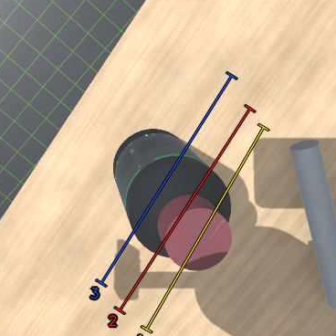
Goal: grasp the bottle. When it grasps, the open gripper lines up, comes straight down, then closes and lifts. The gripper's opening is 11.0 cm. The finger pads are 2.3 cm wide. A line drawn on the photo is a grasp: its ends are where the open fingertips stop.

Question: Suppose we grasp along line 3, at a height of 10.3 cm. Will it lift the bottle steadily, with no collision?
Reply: No.
